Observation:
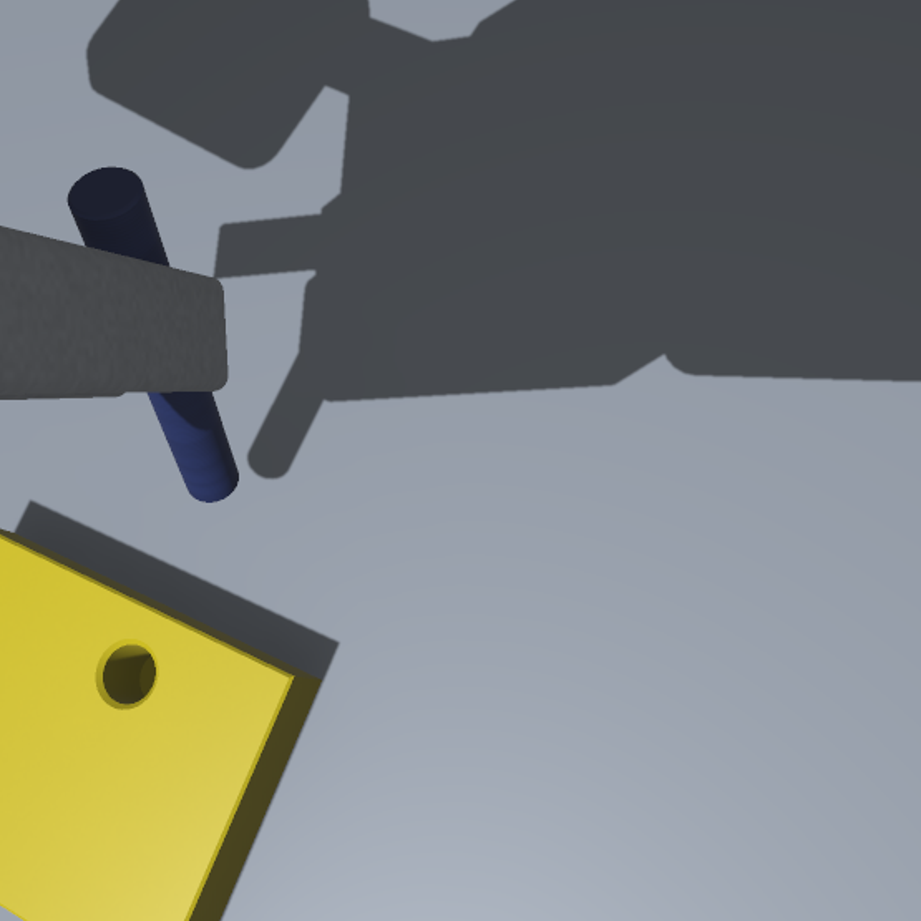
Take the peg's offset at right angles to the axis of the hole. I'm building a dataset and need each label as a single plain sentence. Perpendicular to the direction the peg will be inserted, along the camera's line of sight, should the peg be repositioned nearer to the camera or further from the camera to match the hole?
It should be repositioned further from the camera.

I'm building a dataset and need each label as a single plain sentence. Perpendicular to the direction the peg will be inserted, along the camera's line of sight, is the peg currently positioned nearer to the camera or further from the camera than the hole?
It is positioned nearer to the camera.

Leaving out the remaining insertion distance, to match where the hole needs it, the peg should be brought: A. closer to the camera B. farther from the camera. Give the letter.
B

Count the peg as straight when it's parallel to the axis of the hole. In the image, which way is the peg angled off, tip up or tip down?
Tip down

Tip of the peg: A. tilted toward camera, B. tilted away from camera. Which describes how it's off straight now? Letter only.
B

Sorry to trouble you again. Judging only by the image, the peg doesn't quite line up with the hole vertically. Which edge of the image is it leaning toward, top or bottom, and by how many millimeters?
Top, 32.9 mm
